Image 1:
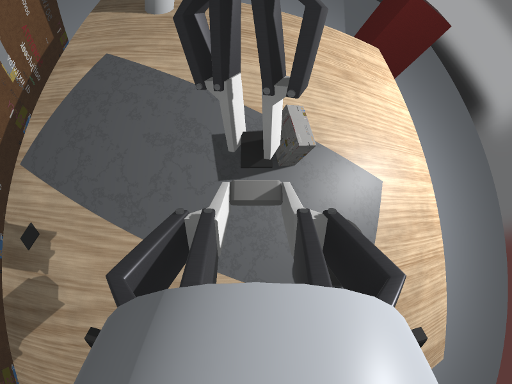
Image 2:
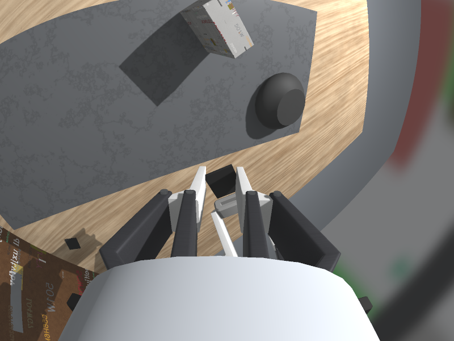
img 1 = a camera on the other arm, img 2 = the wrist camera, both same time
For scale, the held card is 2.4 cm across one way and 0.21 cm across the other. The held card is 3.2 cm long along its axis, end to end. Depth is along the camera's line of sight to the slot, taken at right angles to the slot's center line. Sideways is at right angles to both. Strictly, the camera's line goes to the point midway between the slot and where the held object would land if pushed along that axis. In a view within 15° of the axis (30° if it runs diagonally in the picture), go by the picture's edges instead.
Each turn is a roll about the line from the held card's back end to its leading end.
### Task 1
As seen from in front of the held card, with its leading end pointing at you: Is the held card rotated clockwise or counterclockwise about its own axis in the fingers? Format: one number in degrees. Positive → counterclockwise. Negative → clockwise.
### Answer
-13

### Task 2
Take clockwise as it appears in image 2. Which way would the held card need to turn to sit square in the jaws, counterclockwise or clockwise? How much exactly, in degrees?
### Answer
Clockwise, 13°
